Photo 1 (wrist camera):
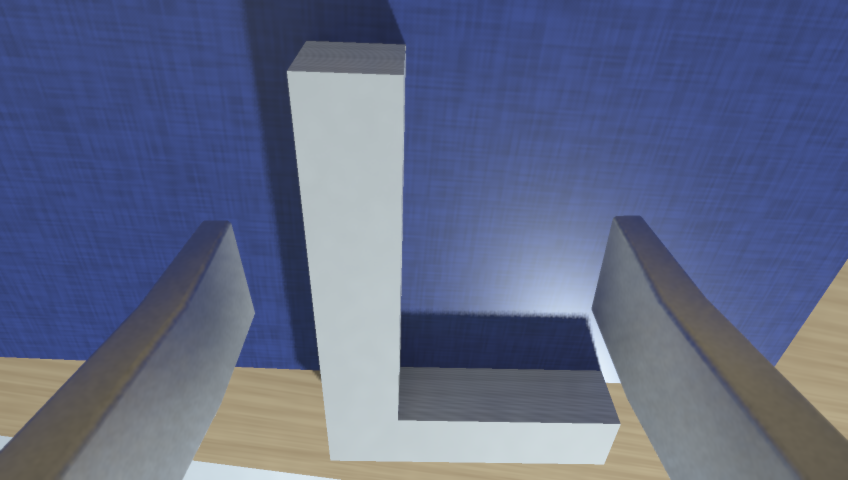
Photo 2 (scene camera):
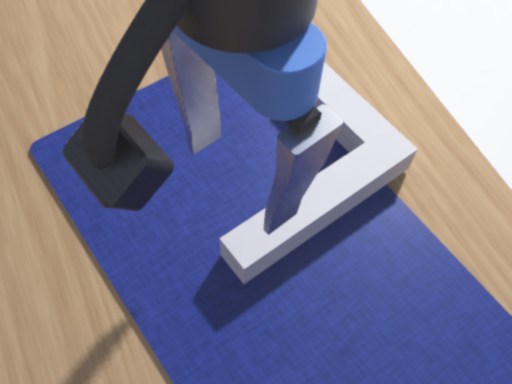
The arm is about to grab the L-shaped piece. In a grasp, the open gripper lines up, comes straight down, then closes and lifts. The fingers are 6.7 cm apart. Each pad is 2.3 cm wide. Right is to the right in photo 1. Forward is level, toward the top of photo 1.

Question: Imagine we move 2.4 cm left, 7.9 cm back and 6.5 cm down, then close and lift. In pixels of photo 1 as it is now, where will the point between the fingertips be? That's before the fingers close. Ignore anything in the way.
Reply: (356, 326)

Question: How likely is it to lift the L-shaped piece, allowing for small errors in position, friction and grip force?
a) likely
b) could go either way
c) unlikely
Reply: a

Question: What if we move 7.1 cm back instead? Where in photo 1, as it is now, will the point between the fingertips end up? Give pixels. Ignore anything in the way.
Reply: (423, 479)

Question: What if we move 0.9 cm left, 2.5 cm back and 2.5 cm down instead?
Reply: (387, 283)
